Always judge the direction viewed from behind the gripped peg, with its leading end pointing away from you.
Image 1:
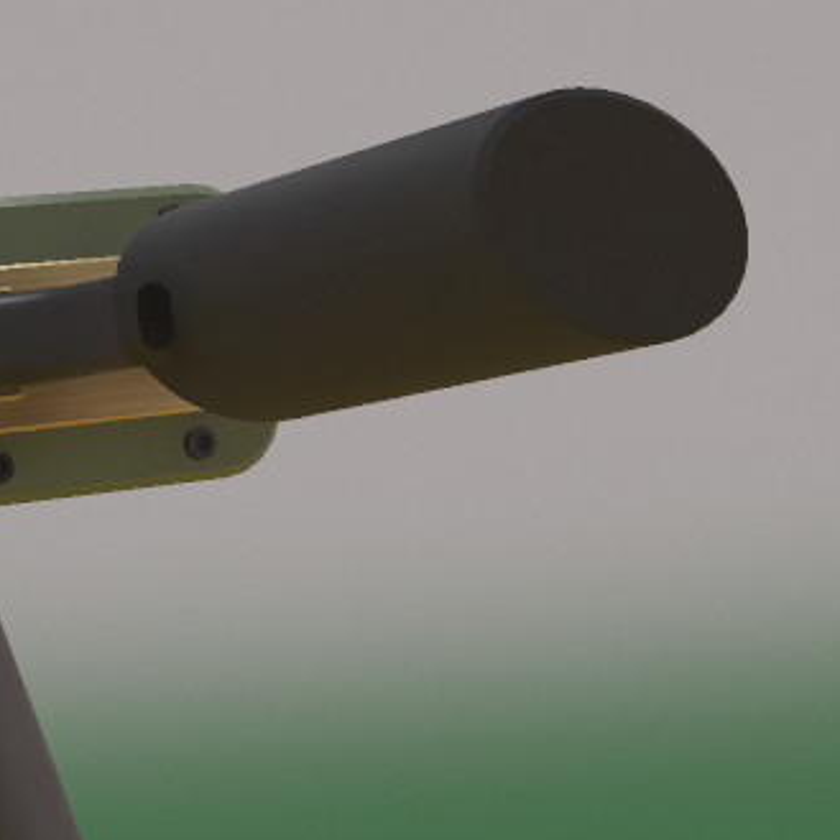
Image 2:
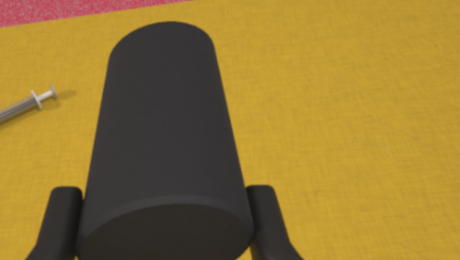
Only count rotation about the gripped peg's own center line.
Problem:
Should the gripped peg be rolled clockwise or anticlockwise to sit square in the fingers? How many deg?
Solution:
17° clockwise
